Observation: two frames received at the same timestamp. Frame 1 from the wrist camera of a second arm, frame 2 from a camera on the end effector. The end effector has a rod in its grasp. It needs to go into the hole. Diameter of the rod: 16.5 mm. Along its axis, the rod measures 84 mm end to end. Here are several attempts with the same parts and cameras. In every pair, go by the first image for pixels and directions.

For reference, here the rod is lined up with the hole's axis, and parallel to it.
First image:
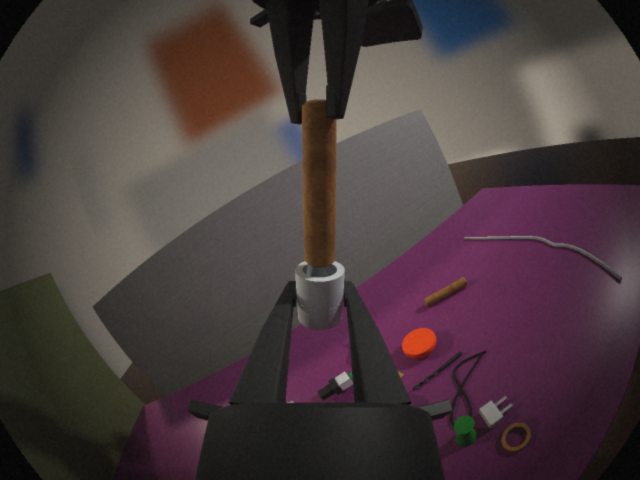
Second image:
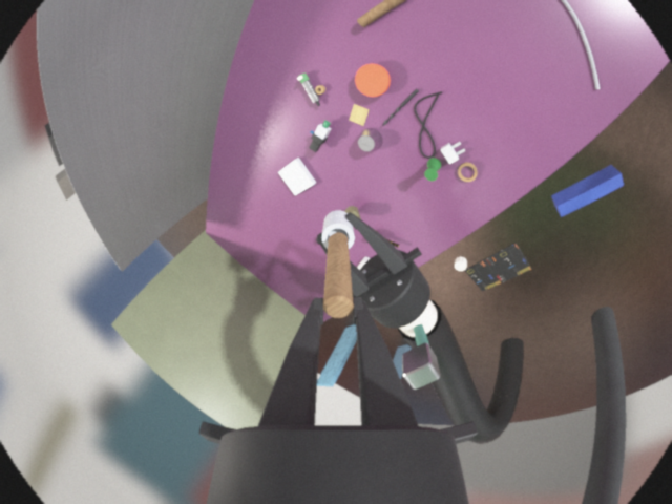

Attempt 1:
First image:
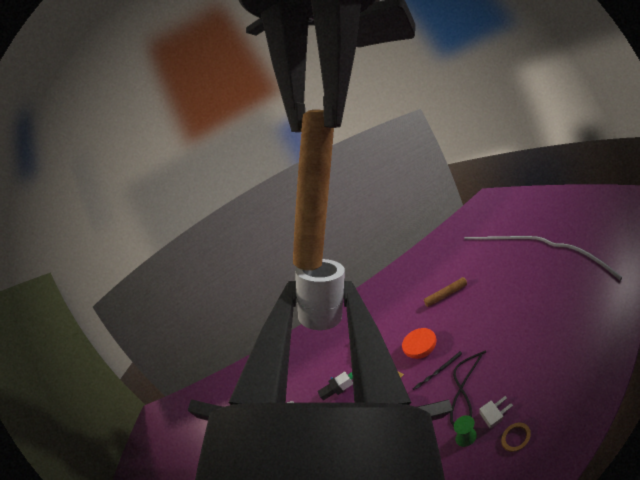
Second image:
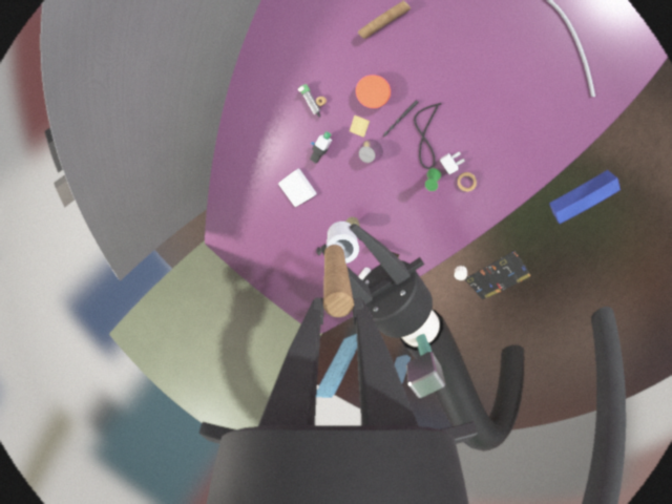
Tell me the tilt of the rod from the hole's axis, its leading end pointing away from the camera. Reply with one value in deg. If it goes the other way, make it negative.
-4
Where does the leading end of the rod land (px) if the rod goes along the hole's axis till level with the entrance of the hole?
[307, 267]

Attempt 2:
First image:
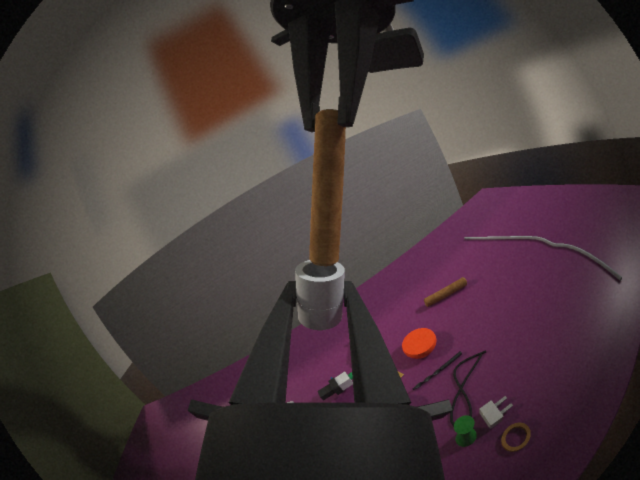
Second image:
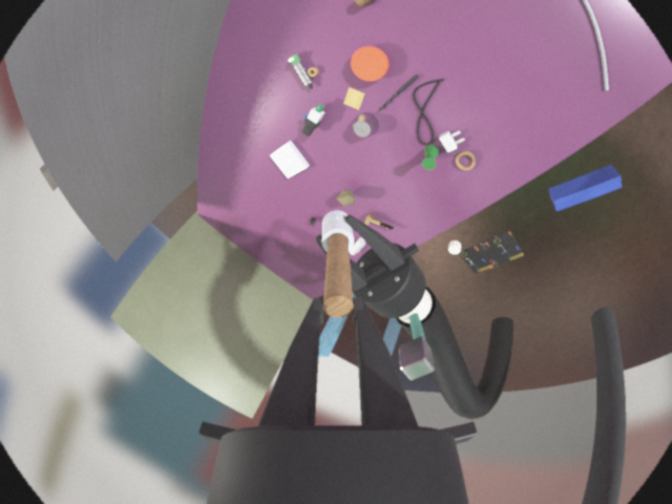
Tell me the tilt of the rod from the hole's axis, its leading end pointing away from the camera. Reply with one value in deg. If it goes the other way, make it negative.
-8
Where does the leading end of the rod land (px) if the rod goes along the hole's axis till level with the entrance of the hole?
[323, 266]

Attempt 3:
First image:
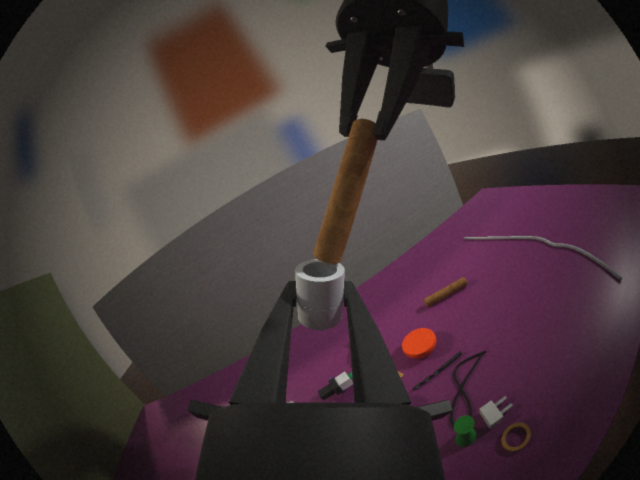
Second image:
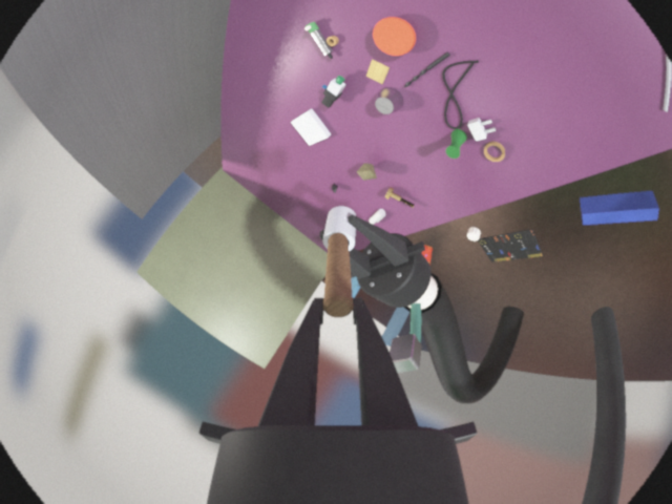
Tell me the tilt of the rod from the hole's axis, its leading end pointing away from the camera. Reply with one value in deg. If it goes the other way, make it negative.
-13
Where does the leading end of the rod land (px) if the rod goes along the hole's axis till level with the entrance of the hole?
[326, 265]
